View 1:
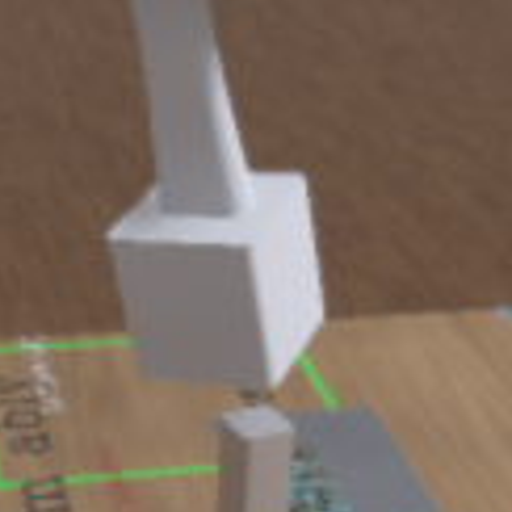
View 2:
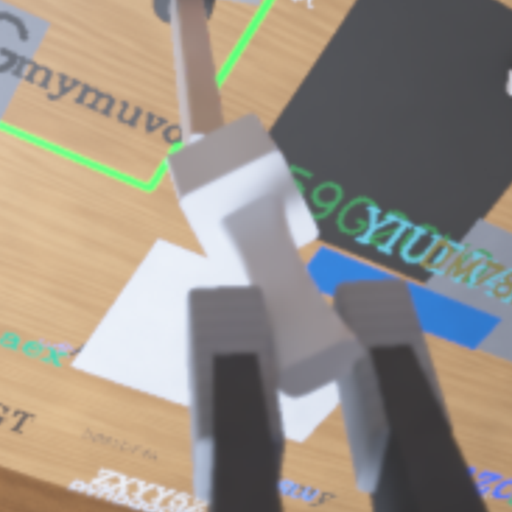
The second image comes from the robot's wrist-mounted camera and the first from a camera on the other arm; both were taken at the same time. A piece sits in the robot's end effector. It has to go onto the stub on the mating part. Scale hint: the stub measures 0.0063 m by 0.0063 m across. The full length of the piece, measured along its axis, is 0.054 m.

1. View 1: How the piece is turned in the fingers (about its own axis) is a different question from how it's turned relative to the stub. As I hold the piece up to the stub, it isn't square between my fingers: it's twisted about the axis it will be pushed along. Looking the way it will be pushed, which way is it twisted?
Counterclockwise

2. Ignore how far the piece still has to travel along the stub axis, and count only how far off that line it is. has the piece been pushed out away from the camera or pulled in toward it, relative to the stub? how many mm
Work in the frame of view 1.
pushed out away from the camera, 1.5 mm

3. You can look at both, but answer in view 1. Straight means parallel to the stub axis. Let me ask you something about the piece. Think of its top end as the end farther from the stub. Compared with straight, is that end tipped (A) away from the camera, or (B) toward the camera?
B

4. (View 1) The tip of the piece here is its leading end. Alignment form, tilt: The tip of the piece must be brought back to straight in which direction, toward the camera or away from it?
The tip must be brought back 3° toward the camera.

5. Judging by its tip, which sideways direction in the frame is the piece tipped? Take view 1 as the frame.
Right

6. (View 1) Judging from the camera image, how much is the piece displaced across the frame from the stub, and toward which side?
2.9 mm toward the left

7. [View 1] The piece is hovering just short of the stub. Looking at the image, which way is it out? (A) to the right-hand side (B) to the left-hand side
B
